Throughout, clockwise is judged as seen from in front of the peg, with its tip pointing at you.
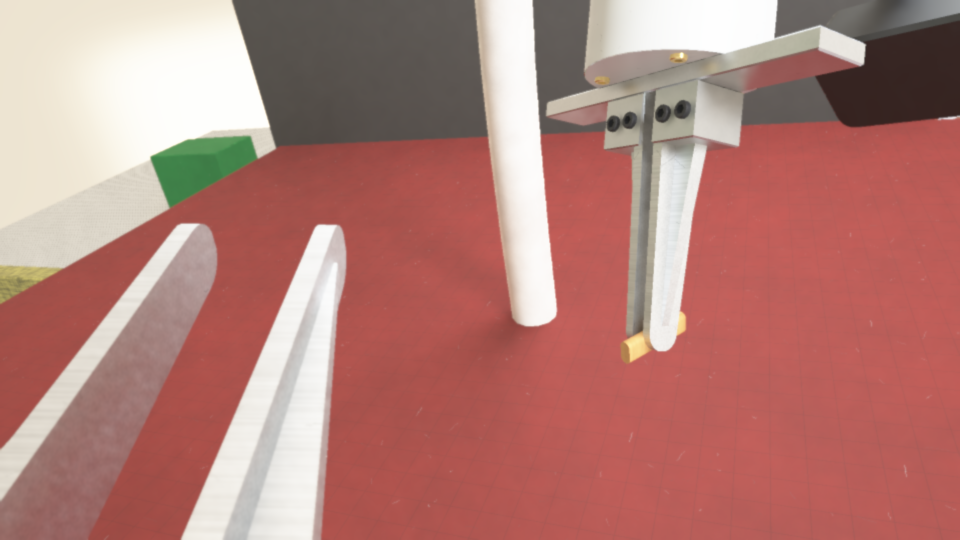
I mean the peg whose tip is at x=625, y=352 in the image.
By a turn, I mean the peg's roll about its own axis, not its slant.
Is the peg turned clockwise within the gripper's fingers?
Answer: yes
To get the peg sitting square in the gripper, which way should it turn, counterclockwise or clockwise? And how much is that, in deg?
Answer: counterclockwise, 16°
